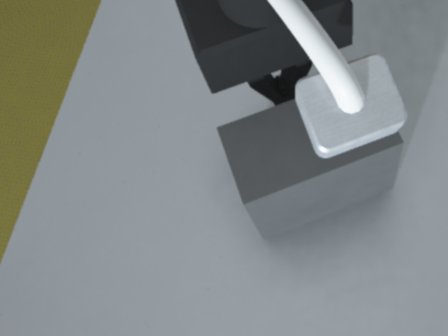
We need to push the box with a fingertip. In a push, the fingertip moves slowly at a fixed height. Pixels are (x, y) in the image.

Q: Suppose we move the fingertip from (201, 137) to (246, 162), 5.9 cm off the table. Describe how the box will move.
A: It slides, and turns counterclockwise by about 20° (seen from above).
